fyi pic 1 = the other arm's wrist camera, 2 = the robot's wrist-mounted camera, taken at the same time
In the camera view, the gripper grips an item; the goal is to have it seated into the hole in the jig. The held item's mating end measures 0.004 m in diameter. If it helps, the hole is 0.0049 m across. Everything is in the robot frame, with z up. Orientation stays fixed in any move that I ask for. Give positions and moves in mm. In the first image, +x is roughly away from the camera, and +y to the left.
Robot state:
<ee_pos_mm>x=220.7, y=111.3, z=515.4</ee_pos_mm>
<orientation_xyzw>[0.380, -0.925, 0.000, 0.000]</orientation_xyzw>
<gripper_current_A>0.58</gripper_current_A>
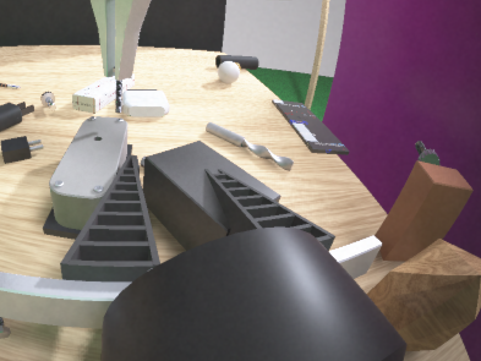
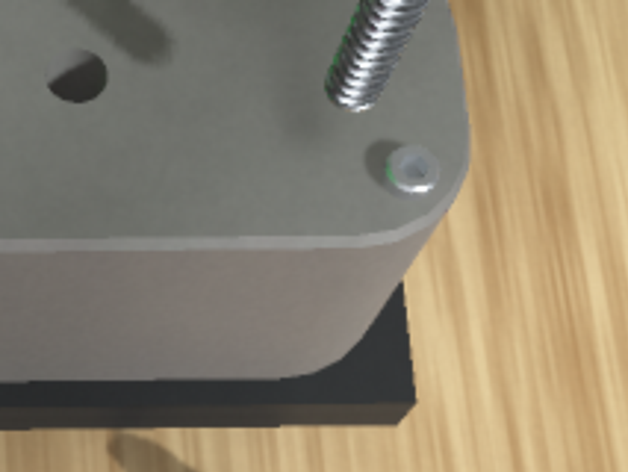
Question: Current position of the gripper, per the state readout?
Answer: x=220.7, y=111.3, z=515.4
